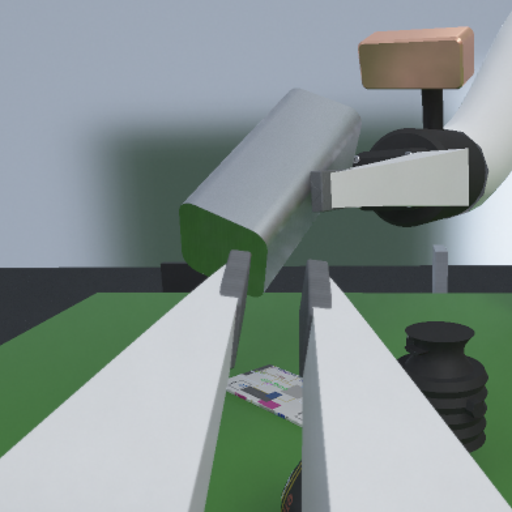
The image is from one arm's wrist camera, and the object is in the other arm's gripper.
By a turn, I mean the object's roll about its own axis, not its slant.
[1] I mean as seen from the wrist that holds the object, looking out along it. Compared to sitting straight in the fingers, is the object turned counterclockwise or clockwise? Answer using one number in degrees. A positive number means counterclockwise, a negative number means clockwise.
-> 28.9

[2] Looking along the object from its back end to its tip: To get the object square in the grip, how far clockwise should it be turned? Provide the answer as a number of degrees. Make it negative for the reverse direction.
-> 28.9

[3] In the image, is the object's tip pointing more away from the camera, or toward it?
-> toward

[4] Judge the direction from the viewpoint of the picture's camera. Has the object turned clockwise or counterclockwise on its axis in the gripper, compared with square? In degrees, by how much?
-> 28.9 degrees clockwise
